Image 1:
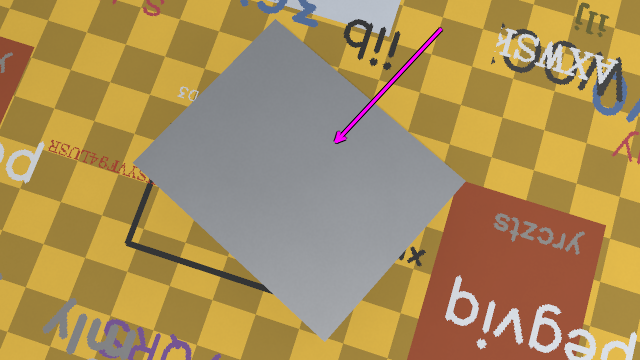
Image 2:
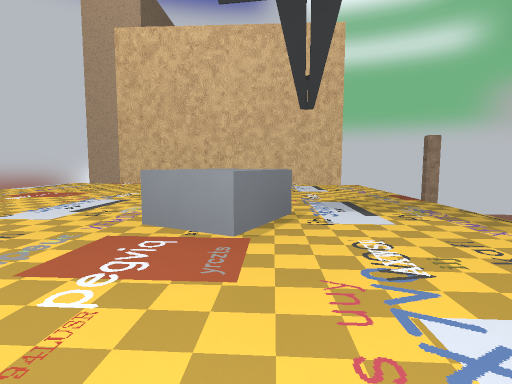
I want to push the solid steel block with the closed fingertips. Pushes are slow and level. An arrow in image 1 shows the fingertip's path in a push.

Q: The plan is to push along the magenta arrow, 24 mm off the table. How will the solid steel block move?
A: It slides along with almost no turn.

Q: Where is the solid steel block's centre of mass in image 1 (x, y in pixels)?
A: (300, 182)
